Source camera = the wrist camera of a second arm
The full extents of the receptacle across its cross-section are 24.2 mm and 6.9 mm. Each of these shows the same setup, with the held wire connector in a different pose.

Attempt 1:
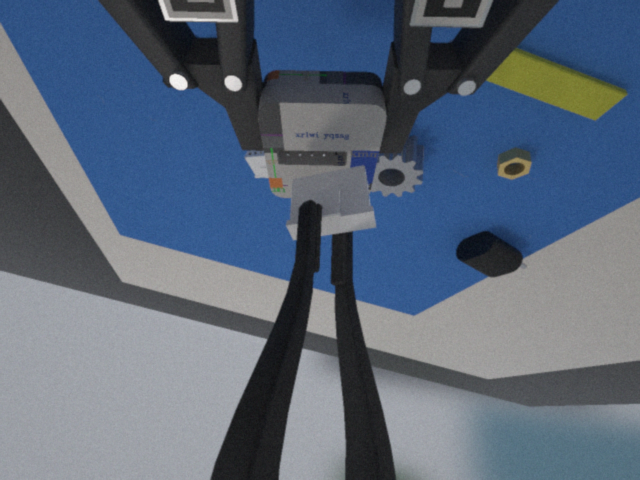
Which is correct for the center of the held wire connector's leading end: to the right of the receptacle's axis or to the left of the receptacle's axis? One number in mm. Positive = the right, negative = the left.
6
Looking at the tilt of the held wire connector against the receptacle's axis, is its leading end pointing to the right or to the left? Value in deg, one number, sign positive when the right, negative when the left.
-1
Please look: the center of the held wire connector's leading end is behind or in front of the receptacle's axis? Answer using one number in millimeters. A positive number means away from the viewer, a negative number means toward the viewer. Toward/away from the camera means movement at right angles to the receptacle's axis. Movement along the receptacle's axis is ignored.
-1
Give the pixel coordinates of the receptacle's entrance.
(312, 158)

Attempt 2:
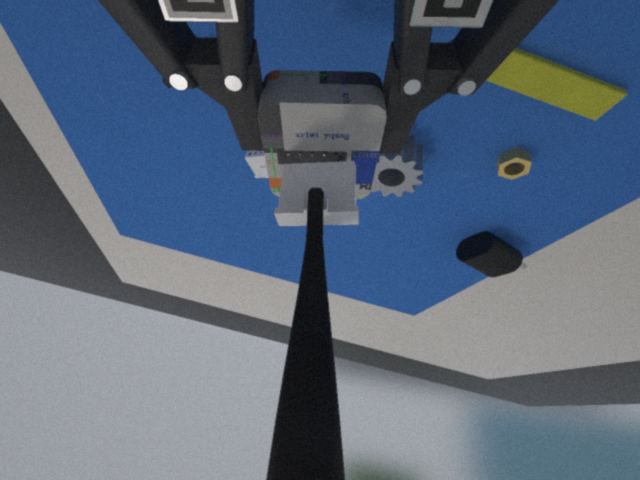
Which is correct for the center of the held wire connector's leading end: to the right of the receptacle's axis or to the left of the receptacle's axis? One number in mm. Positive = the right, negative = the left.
3
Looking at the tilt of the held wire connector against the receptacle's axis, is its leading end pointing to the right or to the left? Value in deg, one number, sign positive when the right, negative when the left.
1
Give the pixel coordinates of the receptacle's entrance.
(312, 158)

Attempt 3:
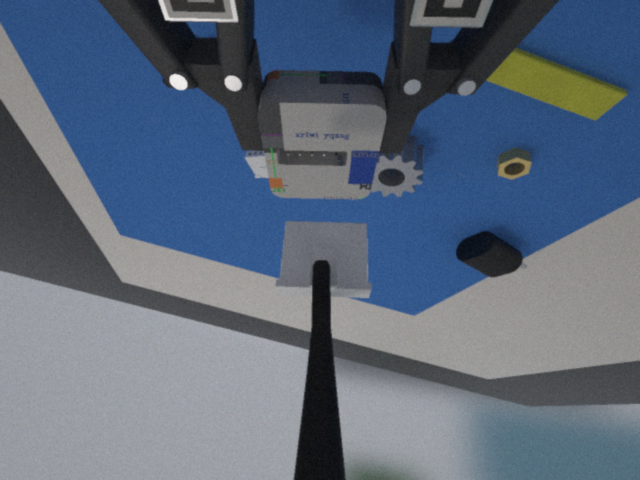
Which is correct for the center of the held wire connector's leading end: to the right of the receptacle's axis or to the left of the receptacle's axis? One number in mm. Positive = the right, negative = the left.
5
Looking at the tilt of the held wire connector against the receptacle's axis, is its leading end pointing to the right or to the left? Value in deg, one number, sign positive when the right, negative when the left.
2
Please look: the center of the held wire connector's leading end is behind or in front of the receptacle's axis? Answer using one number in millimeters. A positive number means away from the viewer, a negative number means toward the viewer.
0
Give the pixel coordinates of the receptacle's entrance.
(312, 158)

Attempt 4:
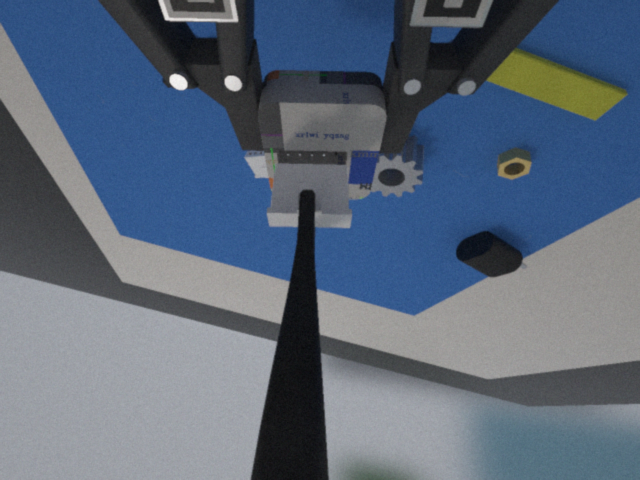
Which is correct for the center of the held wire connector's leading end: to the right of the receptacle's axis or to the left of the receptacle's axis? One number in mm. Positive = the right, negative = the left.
0
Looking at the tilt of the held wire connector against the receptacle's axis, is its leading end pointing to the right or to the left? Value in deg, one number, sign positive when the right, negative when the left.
0
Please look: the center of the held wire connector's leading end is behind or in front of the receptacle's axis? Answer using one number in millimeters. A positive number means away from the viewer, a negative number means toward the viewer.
0
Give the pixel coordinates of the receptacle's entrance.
(312, 158)

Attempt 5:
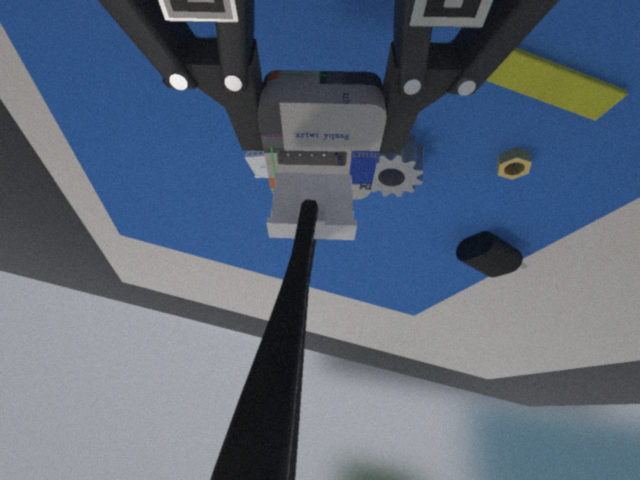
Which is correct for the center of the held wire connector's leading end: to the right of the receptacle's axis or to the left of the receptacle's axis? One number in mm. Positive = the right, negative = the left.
1
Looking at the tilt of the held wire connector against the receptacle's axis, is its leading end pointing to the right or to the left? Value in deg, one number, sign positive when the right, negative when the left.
0
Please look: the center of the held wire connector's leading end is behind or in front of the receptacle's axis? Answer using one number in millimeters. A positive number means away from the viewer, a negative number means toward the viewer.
-2
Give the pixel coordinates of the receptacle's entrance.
(312, 158)

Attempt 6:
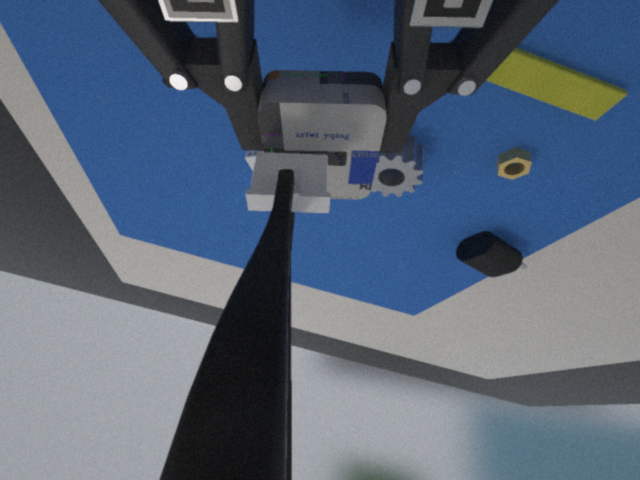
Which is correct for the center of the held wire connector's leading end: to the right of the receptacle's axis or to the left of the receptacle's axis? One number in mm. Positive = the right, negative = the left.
-7
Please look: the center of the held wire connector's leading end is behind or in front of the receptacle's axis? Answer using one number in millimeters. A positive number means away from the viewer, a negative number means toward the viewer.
1
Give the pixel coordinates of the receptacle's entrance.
(312, 158)

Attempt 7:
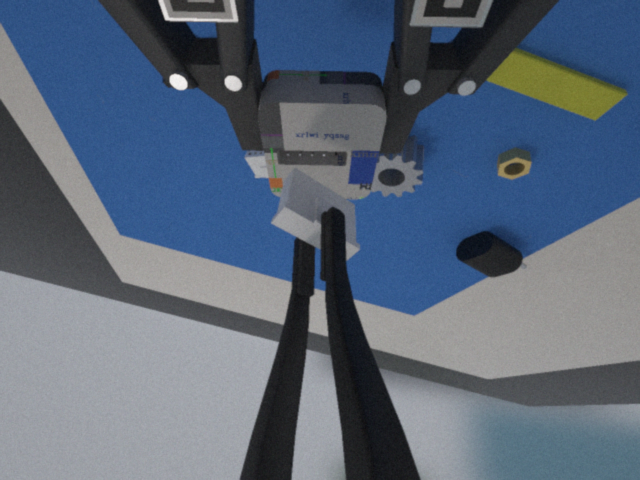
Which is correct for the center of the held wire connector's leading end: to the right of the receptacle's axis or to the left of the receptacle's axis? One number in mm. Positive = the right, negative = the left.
3
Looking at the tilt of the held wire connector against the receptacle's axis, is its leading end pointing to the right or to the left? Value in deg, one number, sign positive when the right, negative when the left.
2
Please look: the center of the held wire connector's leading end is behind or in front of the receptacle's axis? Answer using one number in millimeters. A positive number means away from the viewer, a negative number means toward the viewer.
0
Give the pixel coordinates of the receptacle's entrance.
(312, 158)

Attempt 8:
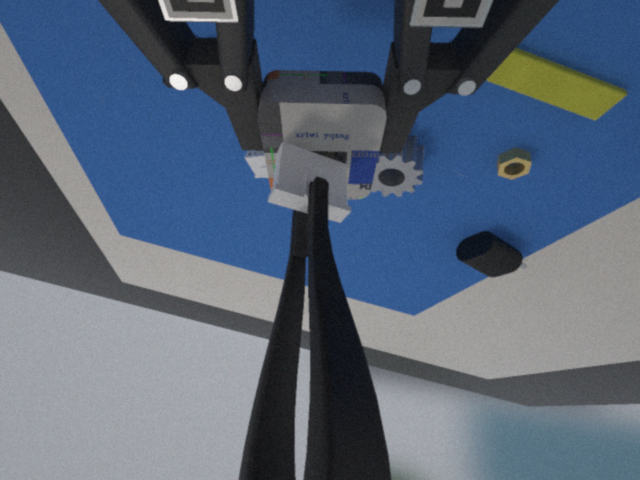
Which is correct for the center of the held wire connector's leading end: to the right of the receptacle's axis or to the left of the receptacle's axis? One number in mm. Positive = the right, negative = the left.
0
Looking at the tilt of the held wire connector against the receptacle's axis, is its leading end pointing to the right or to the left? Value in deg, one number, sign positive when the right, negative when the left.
0
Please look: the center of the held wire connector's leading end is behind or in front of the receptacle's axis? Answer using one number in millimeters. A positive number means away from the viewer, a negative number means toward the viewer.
0
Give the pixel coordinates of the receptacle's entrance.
(312, 158)
